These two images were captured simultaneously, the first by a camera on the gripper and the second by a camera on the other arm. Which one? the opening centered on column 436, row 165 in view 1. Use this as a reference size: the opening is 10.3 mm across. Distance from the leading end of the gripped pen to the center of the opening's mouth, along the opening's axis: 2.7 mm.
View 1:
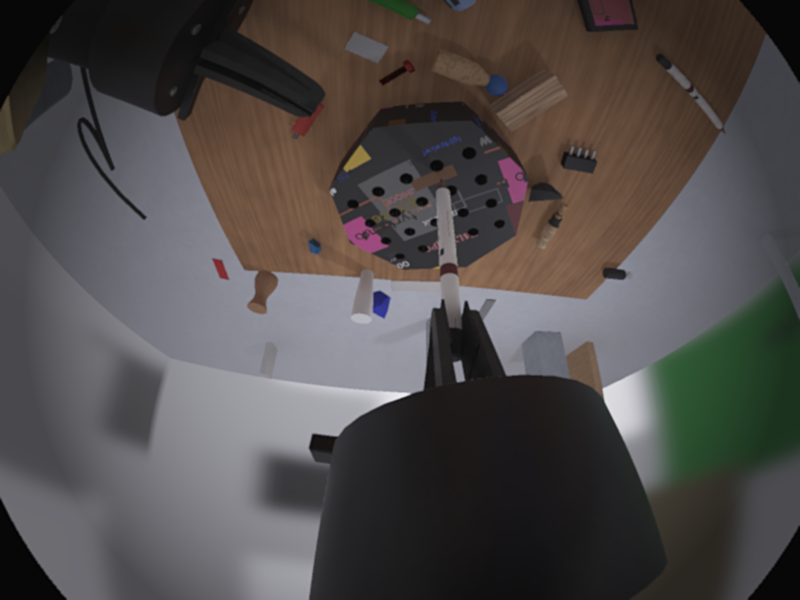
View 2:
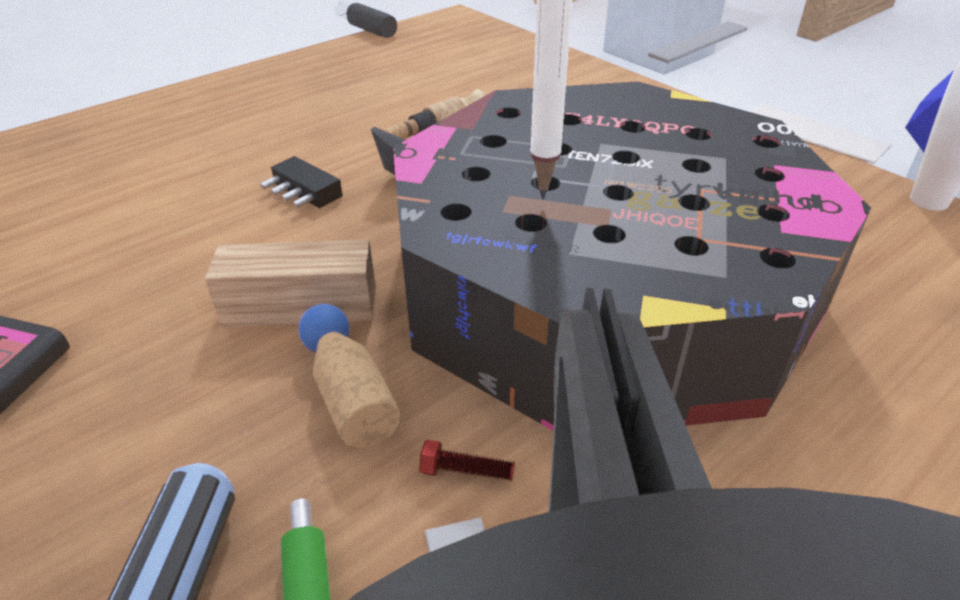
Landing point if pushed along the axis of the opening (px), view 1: (441, 177)
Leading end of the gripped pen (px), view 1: (441, 179)
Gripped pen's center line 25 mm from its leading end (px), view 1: (443, 199)
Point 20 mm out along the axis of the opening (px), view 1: (438, 180)

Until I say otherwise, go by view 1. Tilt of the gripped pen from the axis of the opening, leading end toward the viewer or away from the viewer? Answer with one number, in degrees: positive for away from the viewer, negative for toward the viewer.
0

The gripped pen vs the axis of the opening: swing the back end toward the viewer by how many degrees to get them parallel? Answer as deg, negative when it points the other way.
0
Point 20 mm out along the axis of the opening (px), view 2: (533, 167)

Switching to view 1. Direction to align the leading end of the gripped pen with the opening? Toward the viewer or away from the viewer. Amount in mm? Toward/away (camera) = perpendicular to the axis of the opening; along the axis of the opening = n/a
10 mm toward
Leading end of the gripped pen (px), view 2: (542, 198)
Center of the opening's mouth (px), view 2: (530, 222)
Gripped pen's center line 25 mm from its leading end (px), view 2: (547, 128)
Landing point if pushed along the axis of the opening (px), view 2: (542, 205)

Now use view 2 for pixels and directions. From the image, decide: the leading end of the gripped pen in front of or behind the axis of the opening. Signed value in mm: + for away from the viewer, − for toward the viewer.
+10

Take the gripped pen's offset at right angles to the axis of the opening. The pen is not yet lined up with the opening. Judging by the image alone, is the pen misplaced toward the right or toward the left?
Toward the right
